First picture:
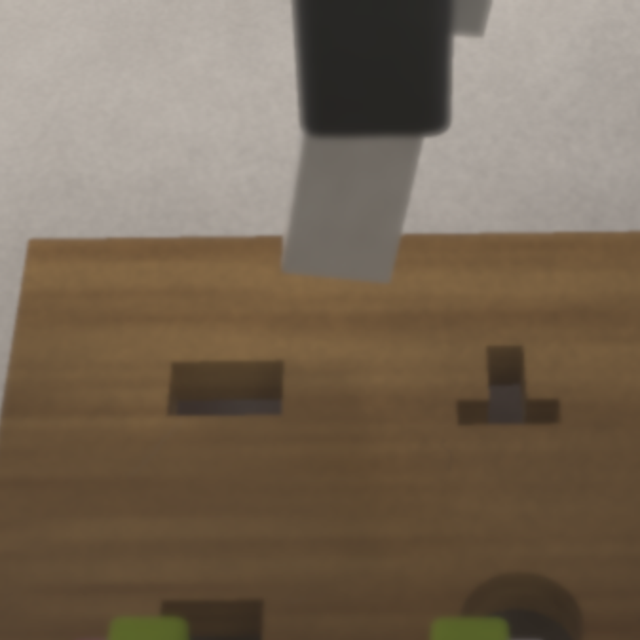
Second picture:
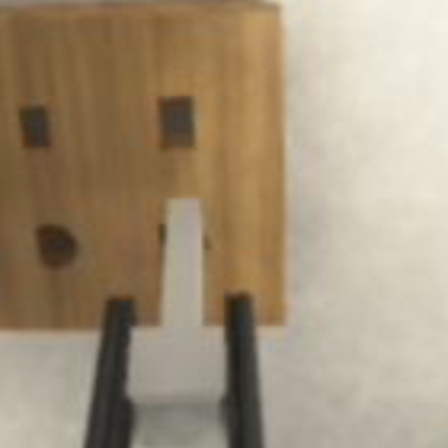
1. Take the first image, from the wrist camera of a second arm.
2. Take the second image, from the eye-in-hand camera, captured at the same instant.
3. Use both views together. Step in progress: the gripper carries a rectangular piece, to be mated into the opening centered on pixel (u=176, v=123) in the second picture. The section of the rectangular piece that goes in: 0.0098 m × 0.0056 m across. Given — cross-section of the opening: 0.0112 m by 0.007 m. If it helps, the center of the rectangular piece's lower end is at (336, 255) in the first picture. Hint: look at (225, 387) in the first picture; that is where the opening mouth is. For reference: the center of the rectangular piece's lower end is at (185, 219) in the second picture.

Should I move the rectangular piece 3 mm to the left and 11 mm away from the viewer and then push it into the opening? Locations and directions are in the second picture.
Not yet. That move goes the wrong way. Swing the rectangular piece's back end 10° toward the viewer, pivoting on its tip. Shift the rectangular piece 3 mm to the left and 11 mm toward the viewer. Then push it straight in.
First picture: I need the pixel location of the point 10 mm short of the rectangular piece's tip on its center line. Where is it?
(351, 177)
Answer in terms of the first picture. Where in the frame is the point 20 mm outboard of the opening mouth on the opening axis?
(207, 245)
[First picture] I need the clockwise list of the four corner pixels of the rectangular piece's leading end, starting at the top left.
(283, 227), (389, 238), (389, 283), (281, 272)
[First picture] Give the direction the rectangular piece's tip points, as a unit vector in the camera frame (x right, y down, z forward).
[-0.16, 0.59, 0.79]
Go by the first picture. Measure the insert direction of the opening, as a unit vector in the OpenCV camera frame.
[0.01, 0.61, 0.79]
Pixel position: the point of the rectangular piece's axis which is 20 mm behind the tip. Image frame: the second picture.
(183, 298)
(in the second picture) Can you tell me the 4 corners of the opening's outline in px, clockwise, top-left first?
(155, 97), (192, 95), (195, 148), (159, 149)
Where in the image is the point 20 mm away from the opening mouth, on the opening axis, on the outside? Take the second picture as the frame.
(172, 172)
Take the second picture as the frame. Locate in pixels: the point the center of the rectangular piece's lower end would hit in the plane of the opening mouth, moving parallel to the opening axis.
(187, 175)
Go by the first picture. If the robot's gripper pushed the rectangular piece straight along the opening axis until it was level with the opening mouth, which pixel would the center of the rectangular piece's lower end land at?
(342, 374)
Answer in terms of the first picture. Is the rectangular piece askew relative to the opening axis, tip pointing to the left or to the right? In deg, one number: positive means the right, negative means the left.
-9
